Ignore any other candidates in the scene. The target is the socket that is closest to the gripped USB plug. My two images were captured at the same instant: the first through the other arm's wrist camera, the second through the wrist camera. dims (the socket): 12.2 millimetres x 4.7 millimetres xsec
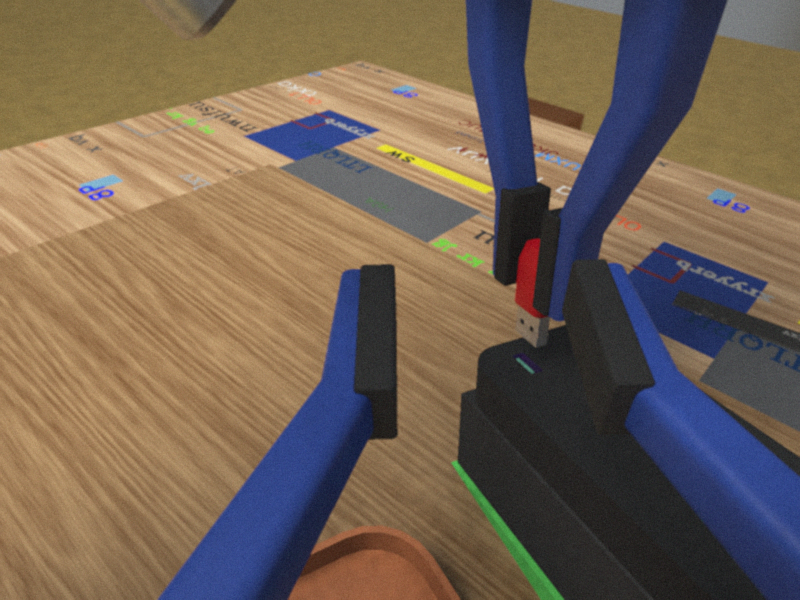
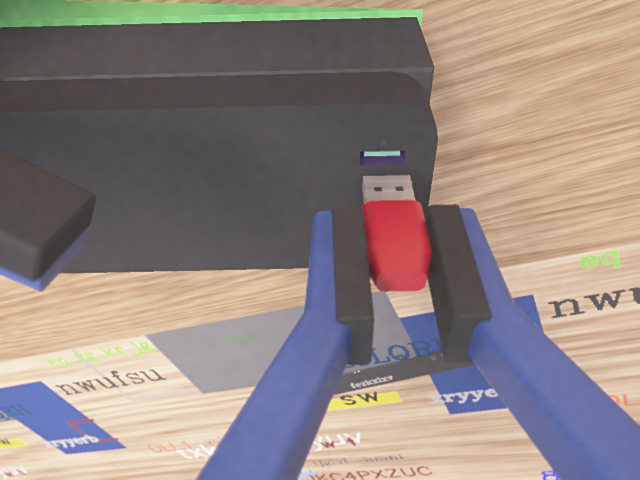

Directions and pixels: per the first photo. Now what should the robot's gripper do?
It's lined up and straight, so guide it straight in.
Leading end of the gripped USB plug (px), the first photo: [530, 337]
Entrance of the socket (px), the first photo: [527, 363]
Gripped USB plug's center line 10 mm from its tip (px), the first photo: [533, 312]
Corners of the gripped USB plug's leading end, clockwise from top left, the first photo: [514, 330], [525, 327], [546, 344], [535, 348]
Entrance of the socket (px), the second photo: [382, 158]
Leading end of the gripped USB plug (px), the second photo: [386, 182]
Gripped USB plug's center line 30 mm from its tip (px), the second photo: [398, 266]
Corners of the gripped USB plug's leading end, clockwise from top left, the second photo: [362, 175], [410, 174], [408, 188], [362, 189]
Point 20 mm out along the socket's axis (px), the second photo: [389, 205]
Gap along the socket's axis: 10.6 mm
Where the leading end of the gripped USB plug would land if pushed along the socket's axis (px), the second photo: [382, 158]
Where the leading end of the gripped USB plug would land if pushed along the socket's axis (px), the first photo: [527, 363]
